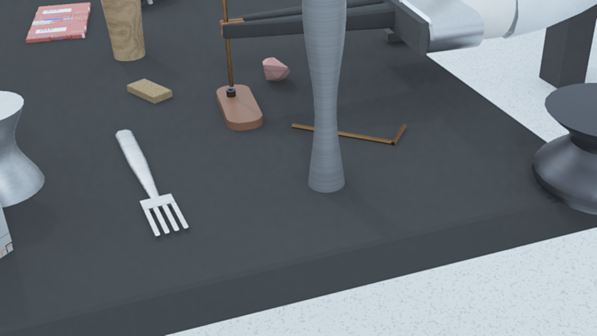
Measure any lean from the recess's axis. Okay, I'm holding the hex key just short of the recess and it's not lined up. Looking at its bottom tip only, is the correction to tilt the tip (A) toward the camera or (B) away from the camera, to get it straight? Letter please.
B
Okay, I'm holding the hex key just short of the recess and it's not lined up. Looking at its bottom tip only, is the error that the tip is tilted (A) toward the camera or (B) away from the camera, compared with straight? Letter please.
A
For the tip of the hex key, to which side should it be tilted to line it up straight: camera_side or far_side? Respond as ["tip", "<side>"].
["tip", "far_side"]
